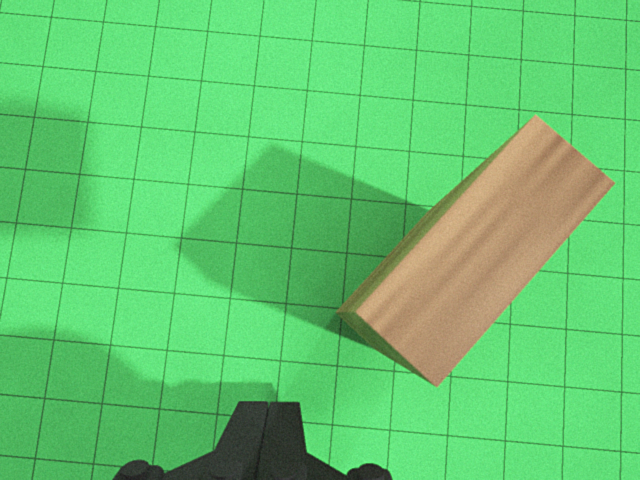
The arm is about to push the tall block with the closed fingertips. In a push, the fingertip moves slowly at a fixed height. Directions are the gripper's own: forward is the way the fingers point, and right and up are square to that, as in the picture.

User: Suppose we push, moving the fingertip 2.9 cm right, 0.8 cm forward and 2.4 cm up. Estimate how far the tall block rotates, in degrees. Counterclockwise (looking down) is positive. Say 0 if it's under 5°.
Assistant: 17
